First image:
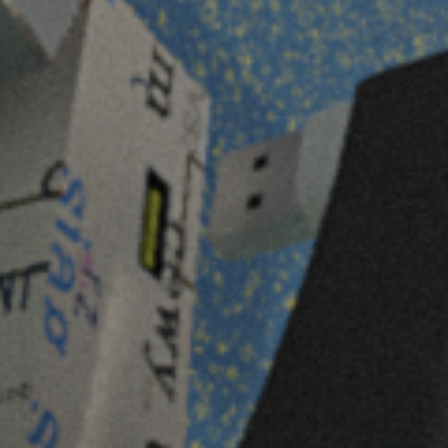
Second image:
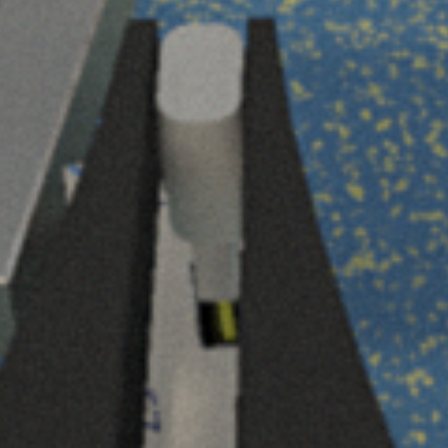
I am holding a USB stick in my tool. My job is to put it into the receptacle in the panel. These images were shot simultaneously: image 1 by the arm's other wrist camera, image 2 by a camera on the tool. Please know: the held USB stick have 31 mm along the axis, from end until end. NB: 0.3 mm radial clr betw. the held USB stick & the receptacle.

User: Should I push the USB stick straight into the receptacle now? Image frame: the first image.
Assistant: No. Tilt the USB stick's back end 3 degrees toward the bottom of the picture and 4 degrees away from the viewer, pivoting on its tip. Twist it 9 degrees anticlockwise, as seen from its back end. Then guide it straight in.
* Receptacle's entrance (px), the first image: (154, 223)
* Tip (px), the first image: (224, 207)
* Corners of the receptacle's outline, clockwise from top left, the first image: (147, 163), (171, 186), (161, 285), (136, 263)
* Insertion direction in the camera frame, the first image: [-0.95, 0.23, 0.21]
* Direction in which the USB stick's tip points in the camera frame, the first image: [-0.92, 0.27, 0.27]
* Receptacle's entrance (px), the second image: (217, 301)
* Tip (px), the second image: (219, 258)
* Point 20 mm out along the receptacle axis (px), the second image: (221, 197)
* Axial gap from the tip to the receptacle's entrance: 9 mm
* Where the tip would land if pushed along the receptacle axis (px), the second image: (217, 301)
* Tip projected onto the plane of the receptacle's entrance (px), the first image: (154, 223)
